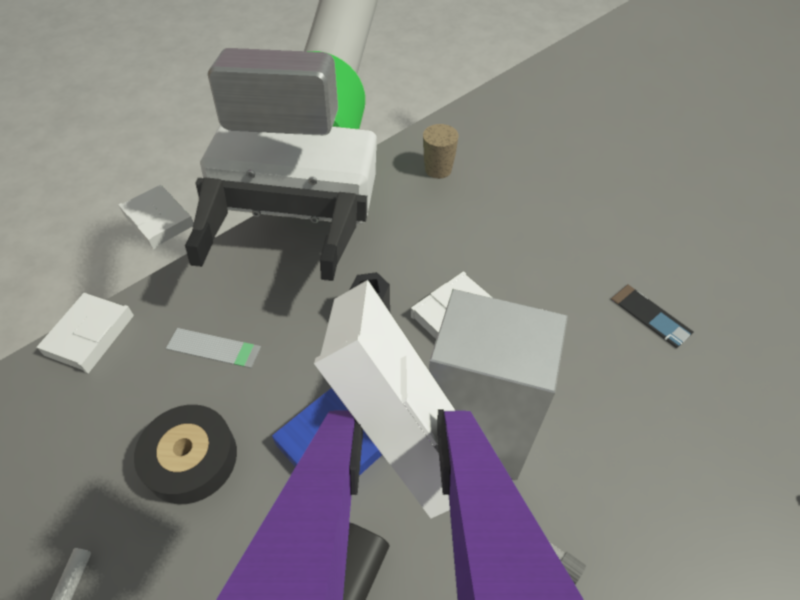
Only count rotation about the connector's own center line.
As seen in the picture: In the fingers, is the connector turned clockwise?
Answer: No
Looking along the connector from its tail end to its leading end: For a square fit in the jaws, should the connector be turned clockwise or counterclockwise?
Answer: Clockwise
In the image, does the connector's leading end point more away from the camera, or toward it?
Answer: Away
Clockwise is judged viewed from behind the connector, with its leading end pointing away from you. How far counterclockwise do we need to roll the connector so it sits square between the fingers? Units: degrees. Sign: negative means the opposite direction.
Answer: -31
